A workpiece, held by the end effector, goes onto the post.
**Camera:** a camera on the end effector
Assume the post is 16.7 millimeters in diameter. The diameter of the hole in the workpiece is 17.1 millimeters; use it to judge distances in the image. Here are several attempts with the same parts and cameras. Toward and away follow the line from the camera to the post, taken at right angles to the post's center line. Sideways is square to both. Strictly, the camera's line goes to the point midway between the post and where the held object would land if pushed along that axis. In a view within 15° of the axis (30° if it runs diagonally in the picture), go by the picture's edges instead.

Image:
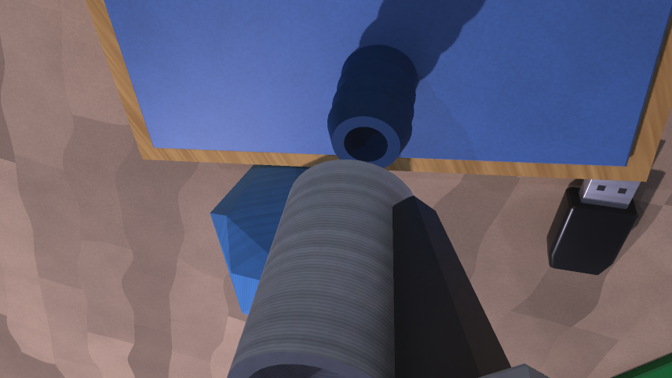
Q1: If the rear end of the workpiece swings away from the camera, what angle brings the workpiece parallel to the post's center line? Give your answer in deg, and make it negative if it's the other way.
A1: 0.7
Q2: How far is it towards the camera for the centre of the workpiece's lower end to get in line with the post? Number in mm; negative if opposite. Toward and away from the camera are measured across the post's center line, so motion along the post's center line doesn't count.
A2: 0
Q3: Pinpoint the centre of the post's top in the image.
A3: [365, 144]
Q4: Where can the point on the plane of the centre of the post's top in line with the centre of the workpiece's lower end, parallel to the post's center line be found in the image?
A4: [366, 144]
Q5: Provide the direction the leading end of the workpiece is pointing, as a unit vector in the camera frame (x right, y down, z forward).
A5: [0.20, -0.63, 0.75]

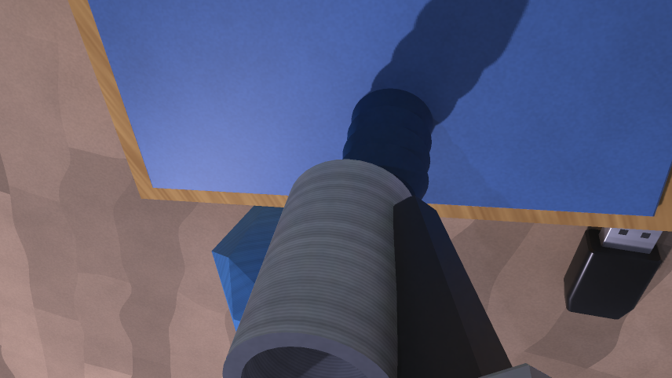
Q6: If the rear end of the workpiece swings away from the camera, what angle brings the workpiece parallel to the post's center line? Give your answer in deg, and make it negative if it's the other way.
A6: 4.7
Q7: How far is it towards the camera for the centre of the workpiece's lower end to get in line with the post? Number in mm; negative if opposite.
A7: -2
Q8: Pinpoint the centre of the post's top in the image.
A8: [379, 199]
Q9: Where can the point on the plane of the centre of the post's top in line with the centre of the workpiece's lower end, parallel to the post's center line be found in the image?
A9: [356, 188]
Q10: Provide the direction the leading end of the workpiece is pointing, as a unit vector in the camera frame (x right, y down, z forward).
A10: [0.20, -0.56, 0.80]

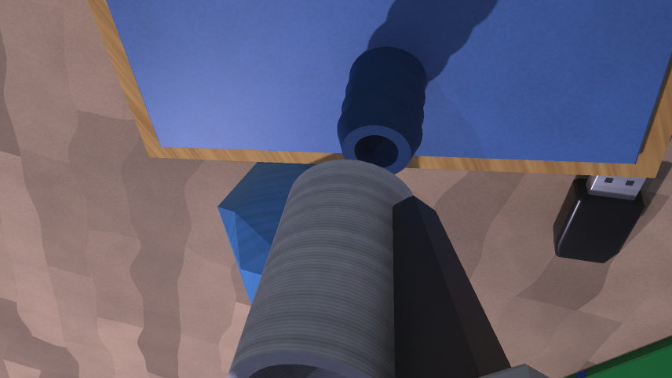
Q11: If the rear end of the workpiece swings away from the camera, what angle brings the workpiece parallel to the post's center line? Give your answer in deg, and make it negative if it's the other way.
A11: 3.9
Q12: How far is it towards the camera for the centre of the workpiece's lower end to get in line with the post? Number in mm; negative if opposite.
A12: -2
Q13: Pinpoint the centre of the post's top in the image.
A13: [376, 152]
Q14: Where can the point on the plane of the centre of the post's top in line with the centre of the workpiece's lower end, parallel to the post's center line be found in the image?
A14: [364, 142]
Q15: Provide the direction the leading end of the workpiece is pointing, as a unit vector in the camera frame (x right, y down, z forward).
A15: [0.20, -0.63, 0.75]

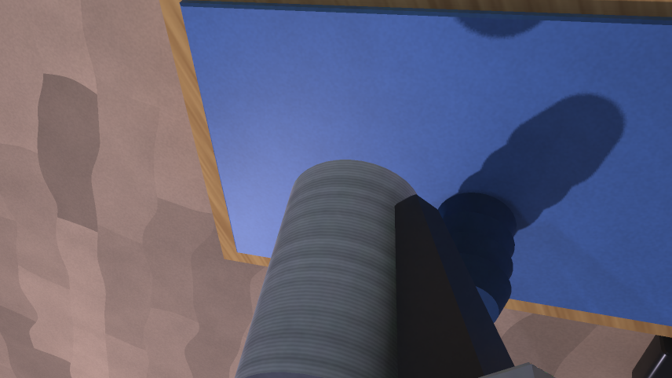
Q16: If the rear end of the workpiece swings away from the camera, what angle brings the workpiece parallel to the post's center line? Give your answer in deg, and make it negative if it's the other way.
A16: -6.7
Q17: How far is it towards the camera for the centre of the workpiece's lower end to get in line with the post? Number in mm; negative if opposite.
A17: -21
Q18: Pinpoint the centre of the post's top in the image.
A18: [462, 307]
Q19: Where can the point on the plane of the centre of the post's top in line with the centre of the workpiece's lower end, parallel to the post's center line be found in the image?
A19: [360, 193]
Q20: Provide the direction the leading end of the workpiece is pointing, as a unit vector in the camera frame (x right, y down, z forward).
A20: [0.20, -0.70, 0.68]

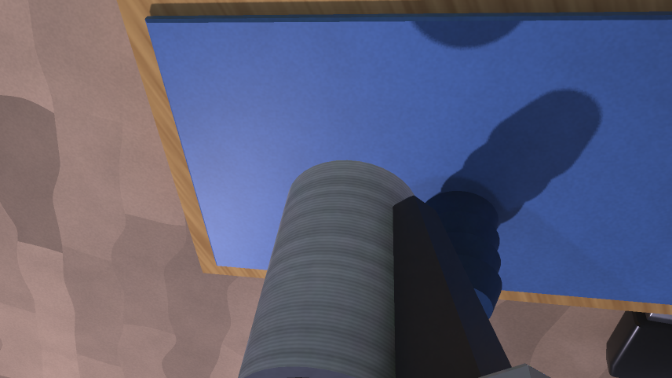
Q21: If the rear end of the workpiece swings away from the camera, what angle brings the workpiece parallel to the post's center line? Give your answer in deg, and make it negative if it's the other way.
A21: -3.3
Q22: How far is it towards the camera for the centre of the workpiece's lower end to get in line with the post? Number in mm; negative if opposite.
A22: -23
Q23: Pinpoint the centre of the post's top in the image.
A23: [456, 307]
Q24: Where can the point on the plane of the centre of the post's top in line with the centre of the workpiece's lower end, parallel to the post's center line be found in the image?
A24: [353, 204]
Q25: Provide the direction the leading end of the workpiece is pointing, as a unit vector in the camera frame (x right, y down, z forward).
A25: [0.17, -0.67, 0.72]

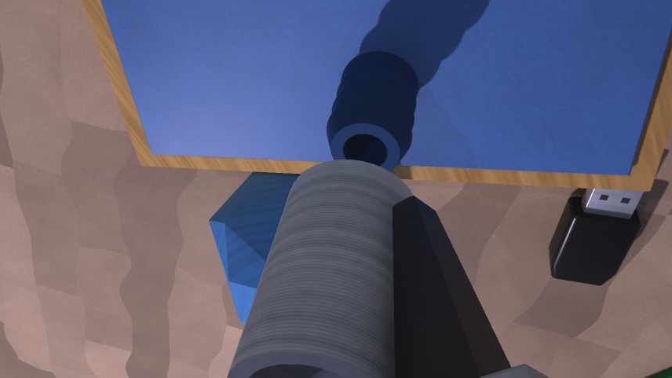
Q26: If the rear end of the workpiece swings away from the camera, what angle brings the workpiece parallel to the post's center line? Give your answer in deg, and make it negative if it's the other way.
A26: 0.0
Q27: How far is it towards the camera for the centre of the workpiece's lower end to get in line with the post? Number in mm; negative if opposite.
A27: 0
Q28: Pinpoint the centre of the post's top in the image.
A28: [365, 151]
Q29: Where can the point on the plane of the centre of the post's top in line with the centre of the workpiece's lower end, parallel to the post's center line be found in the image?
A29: [365, 151]
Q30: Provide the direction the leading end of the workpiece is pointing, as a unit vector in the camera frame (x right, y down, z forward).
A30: [0.20, -0.63, 0.75]

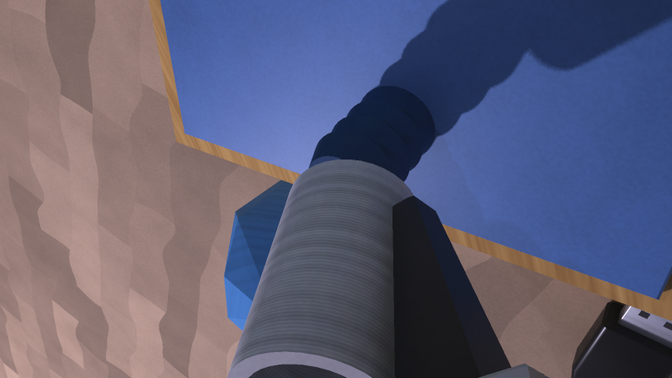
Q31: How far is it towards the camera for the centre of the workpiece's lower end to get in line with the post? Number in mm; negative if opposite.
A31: -2
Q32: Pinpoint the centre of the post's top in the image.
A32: [339, 188]
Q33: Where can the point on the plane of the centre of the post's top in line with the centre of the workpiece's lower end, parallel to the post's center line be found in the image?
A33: [363, 196]
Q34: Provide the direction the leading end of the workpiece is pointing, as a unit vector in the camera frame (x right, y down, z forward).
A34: [0.20, -0.63, 0.75]

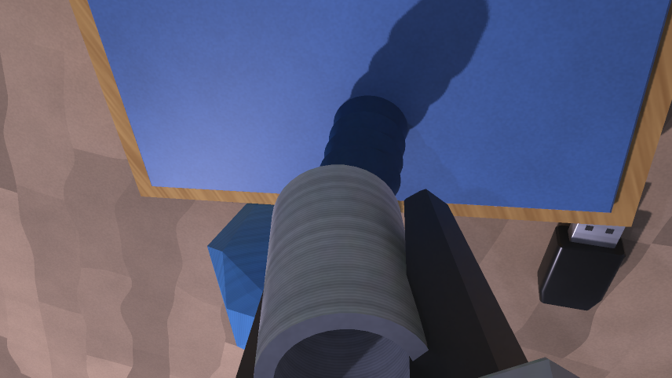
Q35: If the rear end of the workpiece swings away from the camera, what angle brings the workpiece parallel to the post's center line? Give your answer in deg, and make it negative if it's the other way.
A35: 13.0
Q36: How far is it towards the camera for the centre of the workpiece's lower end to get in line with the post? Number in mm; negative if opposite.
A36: -7
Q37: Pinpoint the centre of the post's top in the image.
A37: [355, 196]
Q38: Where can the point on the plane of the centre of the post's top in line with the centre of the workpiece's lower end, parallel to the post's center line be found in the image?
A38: [349, 166]
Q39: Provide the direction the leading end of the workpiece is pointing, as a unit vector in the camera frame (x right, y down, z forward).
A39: [0.01, -0.47, 0.88]
